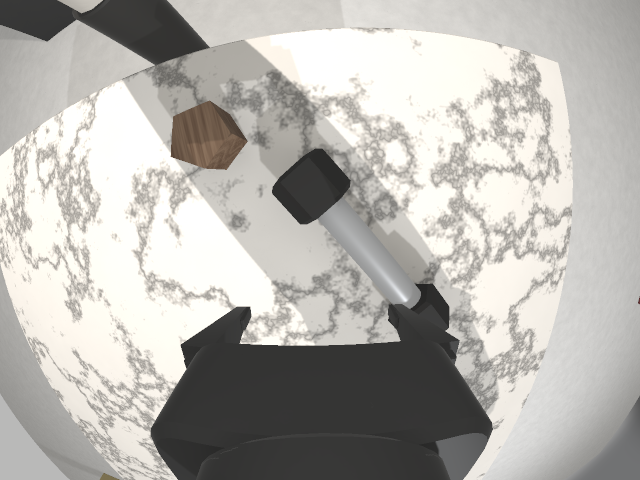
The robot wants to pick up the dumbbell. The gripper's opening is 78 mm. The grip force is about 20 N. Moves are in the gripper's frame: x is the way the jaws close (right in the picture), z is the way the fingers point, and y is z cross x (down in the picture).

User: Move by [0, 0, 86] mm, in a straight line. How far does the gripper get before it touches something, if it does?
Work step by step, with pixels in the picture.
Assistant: Path of the gripper's tip: [319, 311] to [318, 264]
Height above the table: 77 mm to -9 mm
After 46 mm, a finger hits the dumbbell at [381, 276].
Answer: About 46 mm
